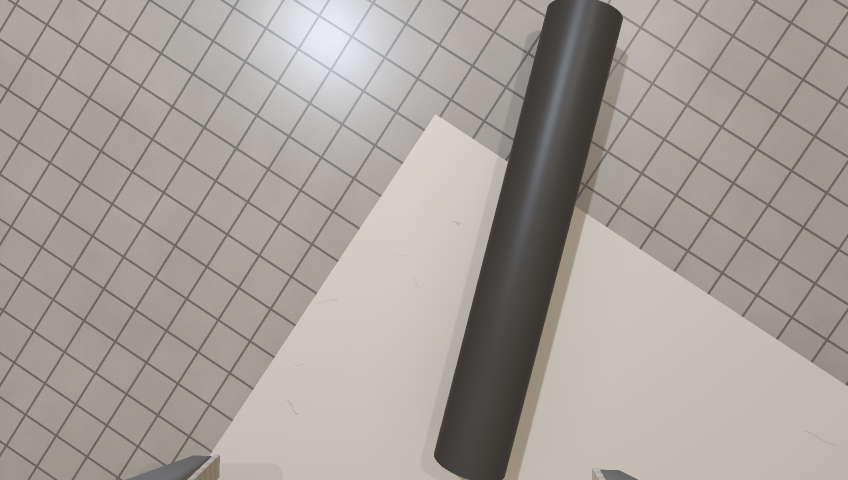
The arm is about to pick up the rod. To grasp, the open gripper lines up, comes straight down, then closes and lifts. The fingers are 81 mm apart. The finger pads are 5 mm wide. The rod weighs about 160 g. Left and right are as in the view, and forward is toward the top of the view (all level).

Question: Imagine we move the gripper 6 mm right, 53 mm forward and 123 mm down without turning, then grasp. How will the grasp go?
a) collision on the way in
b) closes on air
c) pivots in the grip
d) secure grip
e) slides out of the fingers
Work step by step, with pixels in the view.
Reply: Open fingertips: (349, 229) and (533, 231)
Their height above the table: 20 mm
Way in: a finger hits the rod at (538, 226).
Answer: a

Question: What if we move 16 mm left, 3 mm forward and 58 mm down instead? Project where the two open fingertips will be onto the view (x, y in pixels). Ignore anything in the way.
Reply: (247, 379) and (495, 386)

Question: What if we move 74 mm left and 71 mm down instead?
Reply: (101, 376) and (325, 382)
